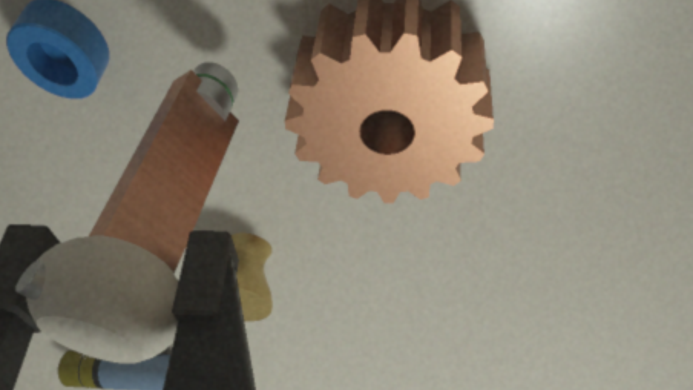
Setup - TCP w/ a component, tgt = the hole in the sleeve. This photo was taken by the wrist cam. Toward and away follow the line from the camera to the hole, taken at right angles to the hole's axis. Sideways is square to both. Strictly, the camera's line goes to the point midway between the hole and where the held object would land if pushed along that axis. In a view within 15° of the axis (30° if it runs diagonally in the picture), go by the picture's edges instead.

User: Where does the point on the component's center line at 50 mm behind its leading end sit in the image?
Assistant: [111, 299]

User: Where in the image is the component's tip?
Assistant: [216, 81]

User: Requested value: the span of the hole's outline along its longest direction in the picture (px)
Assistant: 59 px

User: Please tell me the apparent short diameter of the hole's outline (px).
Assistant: 32 px

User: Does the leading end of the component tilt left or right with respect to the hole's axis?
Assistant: right

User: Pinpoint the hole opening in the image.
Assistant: [52, 65]

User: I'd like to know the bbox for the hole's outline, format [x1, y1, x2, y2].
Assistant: [26, 42, 77, 85]

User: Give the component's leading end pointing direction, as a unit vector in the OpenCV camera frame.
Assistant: [0.18, -0.86, 0.47]

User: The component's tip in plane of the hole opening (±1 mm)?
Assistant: yes

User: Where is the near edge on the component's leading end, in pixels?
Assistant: [225, 68]

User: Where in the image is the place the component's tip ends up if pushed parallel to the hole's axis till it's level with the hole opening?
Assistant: [217, 80]
